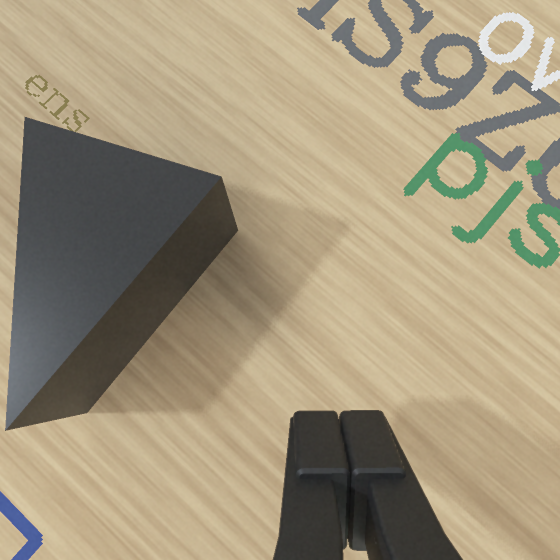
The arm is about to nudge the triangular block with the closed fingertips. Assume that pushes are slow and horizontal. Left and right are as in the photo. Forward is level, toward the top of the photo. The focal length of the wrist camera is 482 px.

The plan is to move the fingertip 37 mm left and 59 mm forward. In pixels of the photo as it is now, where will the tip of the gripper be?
(147, 144)

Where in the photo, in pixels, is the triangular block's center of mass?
(117, 256)

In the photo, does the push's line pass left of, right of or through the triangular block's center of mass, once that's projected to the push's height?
Right of it

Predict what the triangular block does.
It slides, and turns counterclockwise by about 50° (seen from above).
